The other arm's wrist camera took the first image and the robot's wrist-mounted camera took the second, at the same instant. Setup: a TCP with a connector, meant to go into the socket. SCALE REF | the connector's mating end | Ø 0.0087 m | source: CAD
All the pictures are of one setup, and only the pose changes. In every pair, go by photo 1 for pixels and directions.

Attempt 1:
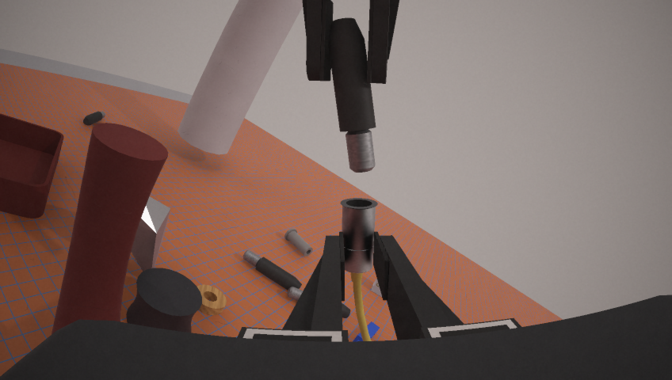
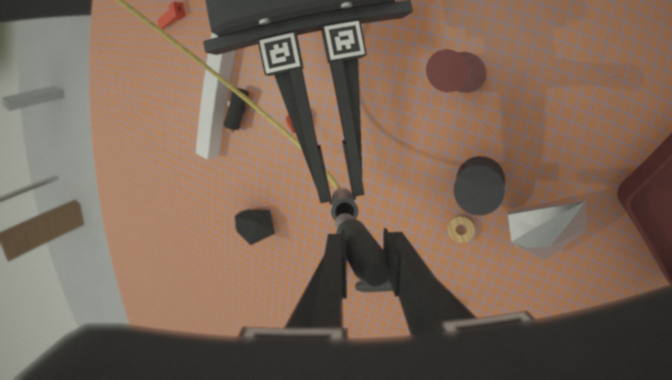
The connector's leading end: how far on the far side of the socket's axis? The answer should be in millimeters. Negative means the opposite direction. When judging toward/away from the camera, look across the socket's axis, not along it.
1
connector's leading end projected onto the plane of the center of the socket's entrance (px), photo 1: (362, 202)

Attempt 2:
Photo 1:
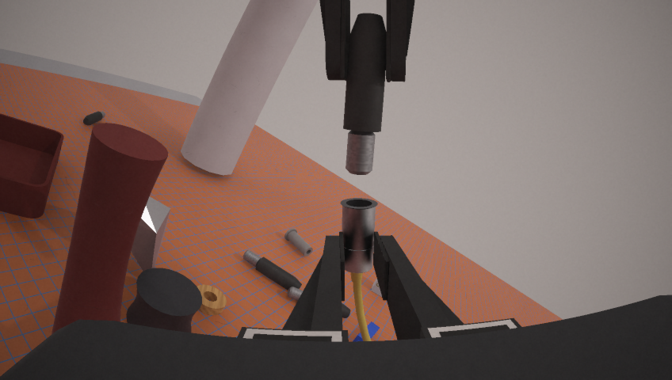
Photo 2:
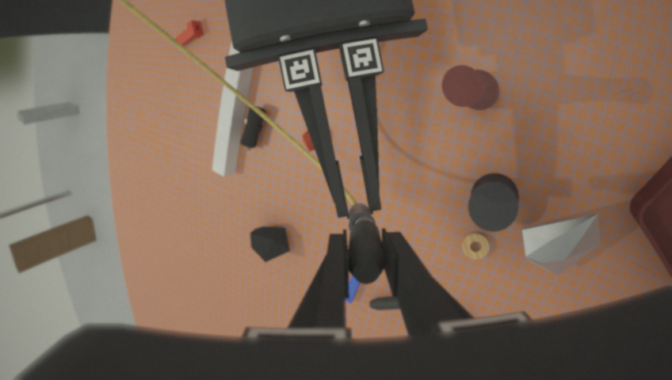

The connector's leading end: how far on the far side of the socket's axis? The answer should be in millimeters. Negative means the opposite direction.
-3
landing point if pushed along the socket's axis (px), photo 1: (357, 205)
